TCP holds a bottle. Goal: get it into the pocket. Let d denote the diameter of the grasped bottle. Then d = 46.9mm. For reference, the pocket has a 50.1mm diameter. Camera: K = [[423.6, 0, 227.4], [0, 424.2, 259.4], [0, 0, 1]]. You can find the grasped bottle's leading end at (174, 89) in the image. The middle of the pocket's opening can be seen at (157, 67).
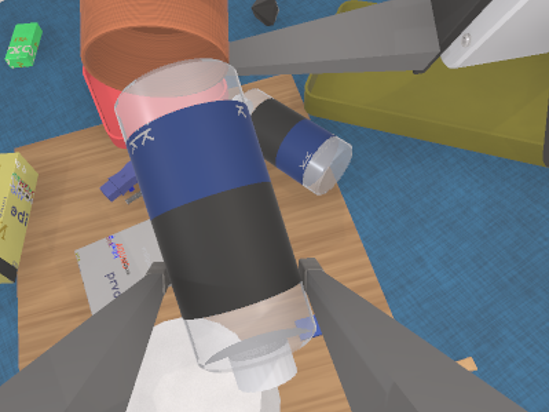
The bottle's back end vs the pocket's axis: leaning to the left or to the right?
Right
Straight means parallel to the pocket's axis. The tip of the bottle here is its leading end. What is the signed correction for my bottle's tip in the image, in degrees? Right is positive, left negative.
17°
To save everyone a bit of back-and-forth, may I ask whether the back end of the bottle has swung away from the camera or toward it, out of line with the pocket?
Away
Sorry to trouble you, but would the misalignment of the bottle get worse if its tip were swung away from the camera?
No
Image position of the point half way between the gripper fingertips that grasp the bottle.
(234, 269)
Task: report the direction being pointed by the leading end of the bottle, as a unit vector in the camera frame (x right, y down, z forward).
[-0.31, -0.95, -0.04]
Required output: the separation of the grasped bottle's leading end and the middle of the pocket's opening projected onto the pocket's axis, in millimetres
6.8 mm
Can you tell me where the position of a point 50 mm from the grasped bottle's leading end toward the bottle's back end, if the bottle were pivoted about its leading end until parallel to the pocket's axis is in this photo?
(177, 223)
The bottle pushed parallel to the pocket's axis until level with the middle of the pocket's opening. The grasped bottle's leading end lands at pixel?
(174, 71)
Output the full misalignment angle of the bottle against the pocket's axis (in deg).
17°
